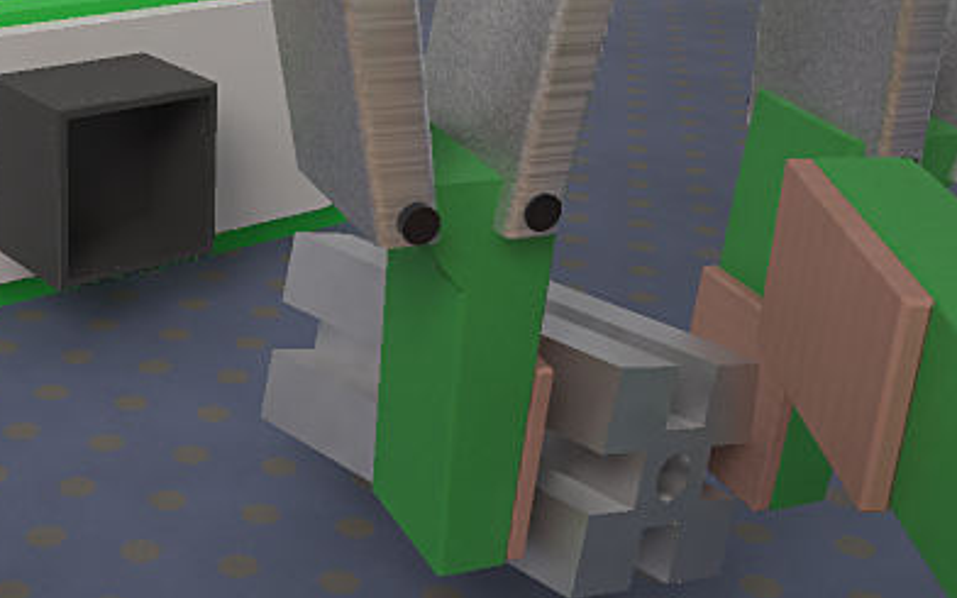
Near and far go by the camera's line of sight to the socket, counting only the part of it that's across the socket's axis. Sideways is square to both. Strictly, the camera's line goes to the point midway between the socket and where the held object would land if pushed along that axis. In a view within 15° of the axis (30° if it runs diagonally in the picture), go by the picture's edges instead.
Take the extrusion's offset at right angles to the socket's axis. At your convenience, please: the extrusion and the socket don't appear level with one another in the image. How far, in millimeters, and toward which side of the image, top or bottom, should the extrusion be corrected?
Toward the top, 4 mm
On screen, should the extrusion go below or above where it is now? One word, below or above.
above
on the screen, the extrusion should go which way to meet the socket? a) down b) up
b
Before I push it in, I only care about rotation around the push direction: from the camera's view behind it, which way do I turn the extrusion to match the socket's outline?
Counterclockwise
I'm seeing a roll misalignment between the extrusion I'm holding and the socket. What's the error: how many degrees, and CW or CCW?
13° CW
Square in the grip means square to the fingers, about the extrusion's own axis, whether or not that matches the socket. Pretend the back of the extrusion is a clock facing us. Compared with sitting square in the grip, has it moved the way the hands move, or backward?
It has moved the way the hands move, 12°.
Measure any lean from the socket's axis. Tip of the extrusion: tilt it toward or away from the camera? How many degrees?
Toward, 2°
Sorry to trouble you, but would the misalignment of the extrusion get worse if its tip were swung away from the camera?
Yes
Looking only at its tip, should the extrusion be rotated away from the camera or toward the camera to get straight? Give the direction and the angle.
Toward the camera, 2°
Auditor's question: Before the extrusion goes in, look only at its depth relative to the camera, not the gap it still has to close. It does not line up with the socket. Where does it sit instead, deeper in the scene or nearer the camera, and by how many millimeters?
Deeper in the scene, 6 mm
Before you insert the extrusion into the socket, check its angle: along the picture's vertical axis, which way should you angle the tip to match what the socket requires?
Up
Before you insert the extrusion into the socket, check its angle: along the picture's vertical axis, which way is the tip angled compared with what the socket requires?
Down
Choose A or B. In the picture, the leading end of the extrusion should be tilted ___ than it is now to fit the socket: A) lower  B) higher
B
